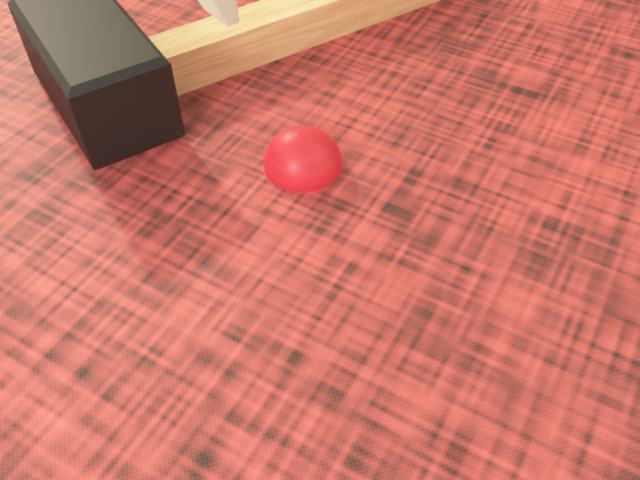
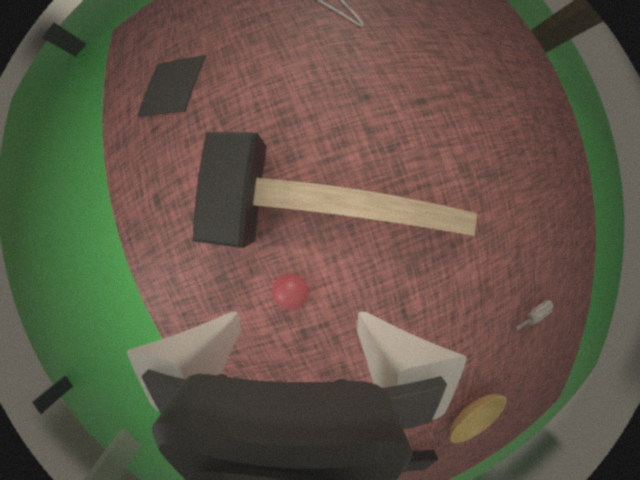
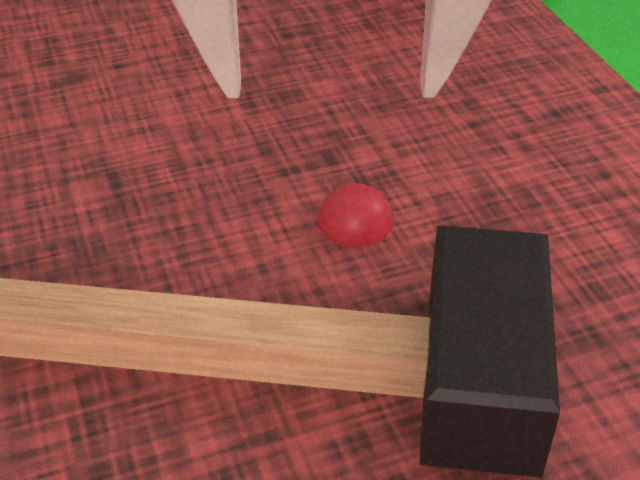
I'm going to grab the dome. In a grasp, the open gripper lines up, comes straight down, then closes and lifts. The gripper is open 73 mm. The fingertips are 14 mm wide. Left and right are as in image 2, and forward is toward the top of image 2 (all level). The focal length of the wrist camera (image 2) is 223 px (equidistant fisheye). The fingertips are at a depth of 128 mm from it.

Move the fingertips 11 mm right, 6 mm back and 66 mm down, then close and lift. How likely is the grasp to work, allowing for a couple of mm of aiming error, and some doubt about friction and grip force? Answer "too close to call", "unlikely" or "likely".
unlikely
